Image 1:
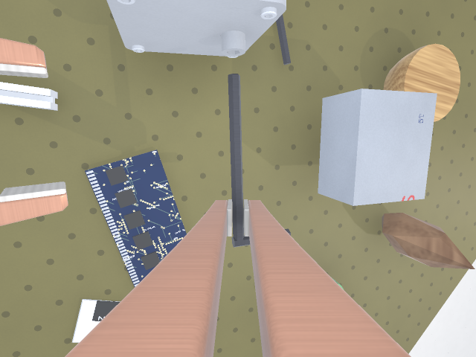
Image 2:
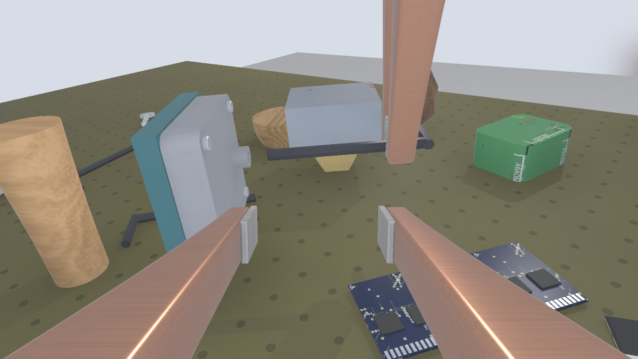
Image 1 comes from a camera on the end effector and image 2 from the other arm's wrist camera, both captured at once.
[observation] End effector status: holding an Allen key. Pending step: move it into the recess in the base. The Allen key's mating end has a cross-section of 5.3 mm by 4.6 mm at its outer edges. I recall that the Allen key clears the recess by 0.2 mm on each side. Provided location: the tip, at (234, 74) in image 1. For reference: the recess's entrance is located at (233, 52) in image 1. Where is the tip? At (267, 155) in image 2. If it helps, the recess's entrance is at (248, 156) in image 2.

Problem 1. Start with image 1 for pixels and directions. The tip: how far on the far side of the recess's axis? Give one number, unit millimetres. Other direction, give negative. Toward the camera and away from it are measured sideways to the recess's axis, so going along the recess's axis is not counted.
0.0
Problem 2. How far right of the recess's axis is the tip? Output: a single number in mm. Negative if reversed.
0.0
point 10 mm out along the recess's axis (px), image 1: (234, 78)
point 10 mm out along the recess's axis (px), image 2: (270, 154)
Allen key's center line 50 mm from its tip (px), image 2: (376, 146)
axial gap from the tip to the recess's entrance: 8.6 mm
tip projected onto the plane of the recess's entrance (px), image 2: (248, 156)
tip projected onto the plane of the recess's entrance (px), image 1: (233, 52)
